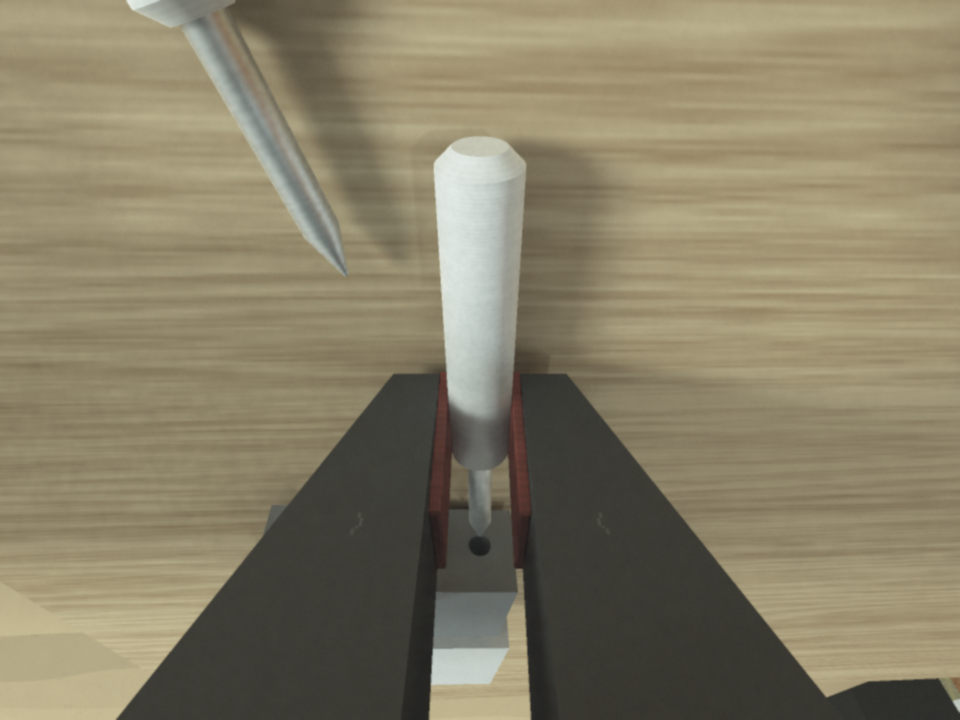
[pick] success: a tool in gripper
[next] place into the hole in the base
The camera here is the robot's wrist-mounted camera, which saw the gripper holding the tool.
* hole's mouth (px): (479, 545)
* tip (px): (480, 535)
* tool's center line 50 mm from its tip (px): (480, 377)
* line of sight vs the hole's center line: 26 degrees
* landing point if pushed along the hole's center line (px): (479, 538)

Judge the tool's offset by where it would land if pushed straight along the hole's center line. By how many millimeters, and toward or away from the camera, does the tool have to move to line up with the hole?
1.6 mm toward the camera.

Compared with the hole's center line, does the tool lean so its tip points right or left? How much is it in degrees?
right, 7 degrees

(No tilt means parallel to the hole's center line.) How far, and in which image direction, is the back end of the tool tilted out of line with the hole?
7° to the left

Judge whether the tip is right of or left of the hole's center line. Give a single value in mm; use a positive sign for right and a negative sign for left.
-0.5

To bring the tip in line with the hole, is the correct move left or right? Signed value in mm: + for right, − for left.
0.5
